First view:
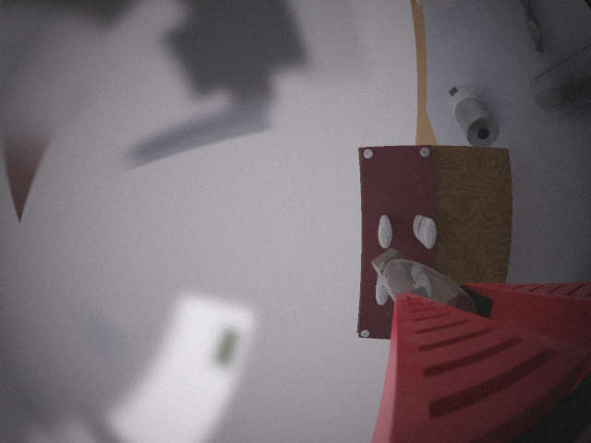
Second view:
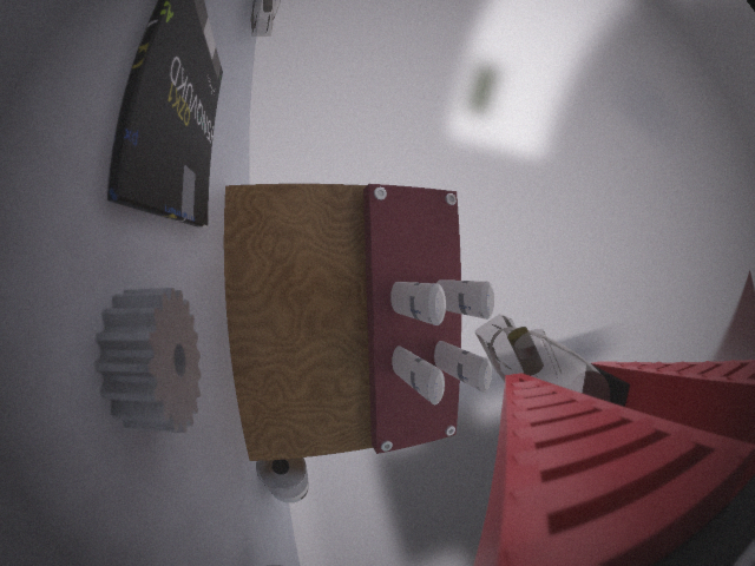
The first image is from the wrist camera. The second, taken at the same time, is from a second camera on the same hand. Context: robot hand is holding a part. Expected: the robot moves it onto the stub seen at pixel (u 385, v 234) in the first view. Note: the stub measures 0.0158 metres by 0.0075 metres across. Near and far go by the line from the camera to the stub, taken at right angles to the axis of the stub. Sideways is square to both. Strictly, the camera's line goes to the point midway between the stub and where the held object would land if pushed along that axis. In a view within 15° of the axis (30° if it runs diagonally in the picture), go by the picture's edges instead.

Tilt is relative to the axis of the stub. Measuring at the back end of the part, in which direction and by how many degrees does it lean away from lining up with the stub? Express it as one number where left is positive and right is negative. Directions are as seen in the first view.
-20°
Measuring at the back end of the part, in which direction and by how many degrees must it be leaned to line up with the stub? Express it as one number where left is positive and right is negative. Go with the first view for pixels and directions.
+20°
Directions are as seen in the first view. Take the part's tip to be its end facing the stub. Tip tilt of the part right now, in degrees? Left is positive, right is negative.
+20°
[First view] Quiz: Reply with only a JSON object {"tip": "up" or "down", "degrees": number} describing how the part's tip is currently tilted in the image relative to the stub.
{"tip": "down", "degrees": 2}
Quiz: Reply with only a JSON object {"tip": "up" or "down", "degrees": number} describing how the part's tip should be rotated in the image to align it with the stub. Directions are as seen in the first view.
{"tip": "up", "degrees": 2}
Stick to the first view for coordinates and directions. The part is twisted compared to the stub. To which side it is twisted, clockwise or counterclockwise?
Counterclockwise
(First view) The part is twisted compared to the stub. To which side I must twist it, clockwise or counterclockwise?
Clockwise
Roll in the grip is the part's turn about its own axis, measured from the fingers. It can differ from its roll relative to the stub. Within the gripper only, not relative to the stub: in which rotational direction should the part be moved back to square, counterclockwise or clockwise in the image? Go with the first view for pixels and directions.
Clockwise
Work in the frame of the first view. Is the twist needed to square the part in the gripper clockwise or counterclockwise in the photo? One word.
clockwise
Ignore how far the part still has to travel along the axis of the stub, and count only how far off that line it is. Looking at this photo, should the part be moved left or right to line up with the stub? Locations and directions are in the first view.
It should be moved left.
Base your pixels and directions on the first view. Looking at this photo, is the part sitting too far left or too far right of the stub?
It's sitting too far right.
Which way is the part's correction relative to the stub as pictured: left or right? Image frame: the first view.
Left
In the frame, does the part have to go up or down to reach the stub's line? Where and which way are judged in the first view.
It has to go up in the frame.
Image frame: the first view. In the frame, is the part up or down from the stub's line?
It's down from the line in the frame.
